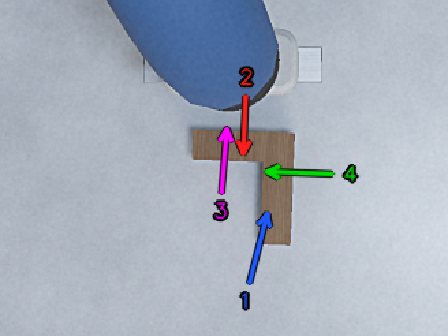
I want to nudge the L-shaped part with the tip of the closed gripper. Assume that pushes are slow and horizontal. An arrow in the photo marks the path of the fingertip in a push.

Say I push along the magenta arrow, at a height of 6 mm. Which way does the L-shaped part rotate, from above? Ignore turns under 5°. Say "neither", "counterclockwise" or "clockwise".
clockwise
